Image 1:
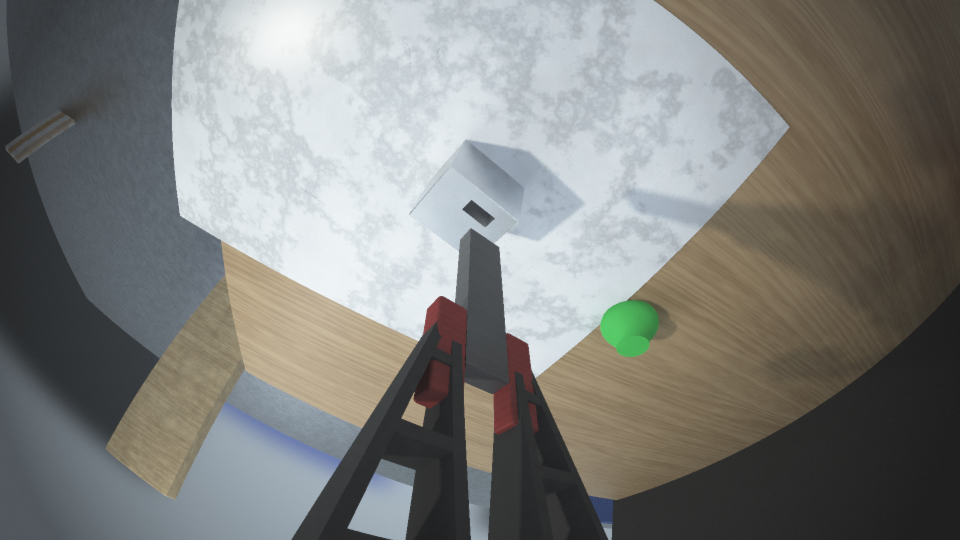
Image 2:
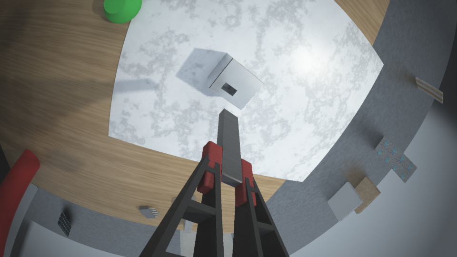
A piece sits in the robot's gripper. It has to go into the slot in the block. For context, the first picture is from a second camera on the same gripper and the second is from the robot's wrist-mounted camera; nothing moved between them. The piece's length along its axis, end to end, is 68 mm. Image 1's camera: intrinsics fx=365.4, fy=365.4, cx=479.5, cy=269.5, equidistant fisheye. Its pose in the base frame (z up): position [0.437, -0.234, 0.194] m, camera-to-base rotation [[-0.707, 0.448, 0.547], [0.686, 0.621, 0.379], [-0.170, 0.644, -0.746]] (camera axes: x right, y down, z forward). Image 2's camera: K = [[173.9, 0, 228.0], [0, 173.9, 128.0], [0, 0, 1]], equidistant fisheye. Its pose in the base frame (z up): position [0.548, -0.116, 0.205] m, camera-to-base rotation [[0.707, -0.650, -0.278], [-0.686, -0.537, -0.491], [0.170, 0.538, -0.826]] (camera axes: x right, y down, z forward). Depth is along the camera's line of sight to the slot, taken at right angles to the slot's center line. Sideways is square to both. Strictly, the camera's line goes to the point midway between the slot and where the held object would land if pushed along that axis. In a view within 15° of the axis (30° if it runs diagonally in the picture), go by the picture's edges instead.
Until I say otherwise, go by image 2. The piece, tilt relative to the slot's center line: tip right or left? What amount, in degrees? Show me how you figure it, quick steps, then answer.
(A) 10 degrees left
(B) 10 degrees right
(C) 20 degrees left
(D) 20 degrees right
Tip at [228, 115]
50 mm back along its center line: [228, 157]
If it were straight, that would be at [242, 153]
The difference has a component of 14.3 px left
At about 1.57 px/mm, that's 14.3 / 1.57 = 9.1 mm
Its tail end leans asin(9.1 / 50) = 10° that way, so its tip points right
Answer: B

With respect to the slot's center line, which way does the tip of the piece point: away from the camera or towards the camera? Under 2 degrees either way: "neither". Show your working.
Tip at [228, 115]
50 mm back along its center line: [228, 157]
If it were straight, that would be at [242, 153]
The difference has a component of 0.1 px away from the camera
At about 1.15 px/mm, that's 0.1 / 1.15 = 0.1 mm
Its tail end leans asin(0.1 / 50) = 0° that way
Answer: neither

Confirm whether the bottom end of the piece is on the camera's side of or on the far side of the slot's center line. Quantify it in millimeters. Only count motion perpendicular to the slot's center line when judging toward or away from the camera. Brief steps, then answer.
Image 2: tip at [228, 115], slot at [229, 89]
Image 1: tip at [479, 242], slot at [478, 213]
Let g be the gap along the axis, d the offset away from image 2's camera, and s the offset to the right in image 2
s ≈ -10.2 mm
In image 2 it looks 19.7 mm out along the axis: 0.38 g + 0.92 d + 0.07 s = 19.7
In image 1 it looks 11.1 mm out along the axis: 0.55 g - 0.67 d + 0.5 s = 11.1
Solving: g = 37.6 mm, d = 6.7 mm
Answer: Far side, 6.7 mm

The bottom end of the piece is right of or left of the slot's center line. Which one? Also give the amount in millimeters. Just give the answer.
Left, 10.2 mm
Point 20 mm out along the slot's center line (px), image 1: [471, 236]
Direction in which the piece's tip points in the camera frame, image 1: [0.00, -0.60, 0.80]
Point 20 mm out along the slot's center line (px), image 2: [232, 96]
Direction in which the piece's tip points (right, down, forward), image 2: [0.00, -0.60, 0.80]
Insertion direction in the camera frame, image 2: [-0.17, -0.54, 0.83]
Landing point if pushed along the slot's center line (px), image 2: [222, 98]
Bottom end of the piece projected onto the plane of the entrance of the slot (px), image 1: [492, 198]

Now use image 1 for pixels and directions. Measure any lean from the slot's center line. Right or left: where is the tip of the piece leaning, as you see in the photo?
left

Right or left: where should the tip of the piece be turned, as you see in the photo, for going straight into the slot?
right

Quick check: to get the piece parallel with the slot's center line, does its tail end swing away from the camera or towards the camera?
Away
